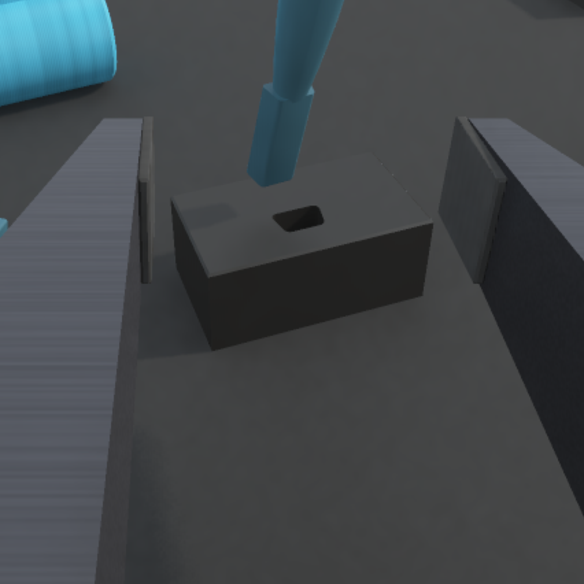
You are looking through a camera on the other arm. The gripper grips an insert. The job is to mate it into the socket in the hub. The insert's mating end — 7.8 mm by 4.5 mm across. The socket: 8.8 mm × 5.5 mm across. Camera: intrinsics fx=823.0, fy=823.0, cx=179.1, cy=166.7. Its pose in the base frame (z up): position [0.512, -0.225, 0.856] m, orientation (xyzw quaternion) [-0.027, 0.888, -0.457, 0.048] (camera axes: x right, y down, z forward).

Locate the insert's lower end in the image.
(271, 175)

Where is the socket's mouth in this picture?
(299, 218)

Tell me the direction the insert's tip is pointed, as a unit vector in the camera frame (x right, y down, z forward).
[-0.08, 0.71, 0.70]

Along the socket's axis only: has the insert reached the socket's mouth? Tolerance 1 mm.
No

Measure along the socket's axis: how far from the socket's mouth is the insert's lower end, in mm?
7.6 mm

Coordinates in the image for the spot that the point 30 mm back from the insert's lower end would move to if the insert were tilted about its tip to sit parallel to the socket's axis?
(272, 14)

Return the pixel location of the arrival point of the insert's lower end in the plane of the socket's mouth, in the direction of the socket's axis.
(271, 209)

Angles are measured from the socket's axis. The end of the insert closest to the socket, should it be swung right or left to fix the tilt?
It should be swung right.

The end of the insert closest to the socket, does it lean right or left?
It leans left.

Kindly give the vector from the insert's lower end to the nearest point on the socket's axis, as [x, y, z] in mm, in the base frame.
[-5.0, 2.5, 0.0]

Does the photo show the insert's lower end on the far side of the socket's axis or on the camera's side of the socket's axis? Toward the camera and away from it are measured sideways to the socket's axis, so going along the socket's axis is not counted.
Far side

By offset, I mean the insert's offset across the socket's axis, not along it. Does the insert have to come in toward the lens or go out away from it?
in

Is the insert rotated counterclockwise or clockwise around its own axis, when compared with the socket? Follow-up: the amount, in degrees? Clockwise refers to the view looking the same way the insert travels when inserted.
Counterclockwise, 8°

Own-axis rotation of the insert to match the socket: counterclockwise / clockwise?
Clockwise

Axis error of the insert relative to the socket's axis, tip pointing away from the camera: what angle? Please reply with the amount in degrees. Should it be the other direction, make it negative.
8

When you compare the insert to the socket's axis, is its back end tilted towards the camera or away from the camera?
Towards

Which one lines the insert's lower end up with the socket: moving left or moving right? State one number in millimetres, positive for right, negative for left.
5.0

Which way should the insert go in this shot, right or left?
It should go right.

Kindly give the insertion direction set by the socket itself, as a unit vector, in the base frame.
[0.00, 0.00, -1.00]

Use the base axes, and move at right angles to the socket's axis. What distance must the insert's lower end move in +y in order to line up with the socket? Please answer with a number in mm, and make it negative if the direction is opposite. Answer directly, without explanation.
2.5
